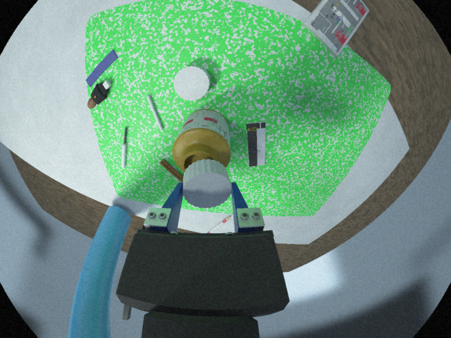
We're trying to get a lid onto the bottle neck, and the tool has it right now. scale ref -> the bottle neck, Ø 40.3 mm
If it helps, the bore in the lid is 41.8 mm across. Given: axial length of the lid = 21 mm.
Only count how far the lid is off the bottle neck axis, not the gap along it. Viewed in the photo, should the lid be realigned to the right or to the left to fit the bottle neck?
Left

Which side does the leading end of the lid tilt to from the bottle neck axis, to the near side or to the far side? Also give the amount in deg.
far side, 5°

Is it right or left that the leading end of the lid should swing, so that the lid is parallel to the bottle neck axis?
right

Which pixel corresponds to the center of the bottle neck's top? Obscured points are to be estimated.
[198, 166]

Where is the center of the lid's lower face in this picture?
[205, 178]

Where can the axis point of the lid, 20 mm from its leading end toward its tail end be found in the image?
[207, 191]

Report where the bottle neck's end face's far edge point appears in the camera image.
[197, 179]

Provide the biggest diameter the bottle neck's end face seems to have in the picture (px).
35 px

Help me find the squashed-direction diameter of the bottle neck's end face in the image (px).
27 px

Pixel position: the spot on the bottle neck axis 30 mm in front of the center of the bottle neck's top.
[195, 186]

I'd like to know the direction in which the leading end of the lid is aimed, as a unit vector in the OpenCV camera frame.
[-0.18, -0.59, 0.79]

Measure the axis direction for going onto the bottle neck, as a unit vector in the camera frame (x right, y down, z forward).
[-0.01, -0.64, 0.77]

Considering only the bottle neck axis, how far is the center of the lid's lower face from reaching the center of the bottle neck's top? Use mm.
15 mm

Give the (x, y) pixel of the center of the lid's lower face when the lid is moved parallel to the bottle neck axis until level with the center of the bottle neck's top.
[206, 168]
